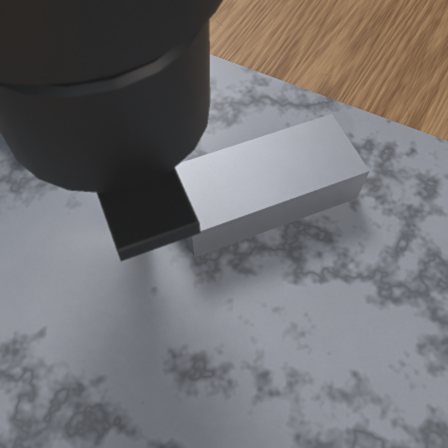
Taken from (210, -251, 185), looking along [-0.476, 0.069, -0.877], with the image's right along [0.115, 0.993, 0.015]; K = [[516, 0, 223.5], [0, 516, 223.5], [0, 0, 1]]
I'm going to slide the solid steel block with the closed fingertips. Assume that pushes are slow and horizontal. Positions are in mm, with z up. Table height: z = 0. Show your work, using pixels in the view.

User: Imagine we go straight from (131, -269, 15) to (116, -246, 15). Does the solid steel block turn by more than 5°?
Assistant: Center of mass: (264, 183)
Path: (141, 266) to (202, 222)
The line of the push goes through the center of mass.
That leaves almost no lever to turn it.
Answer: No.
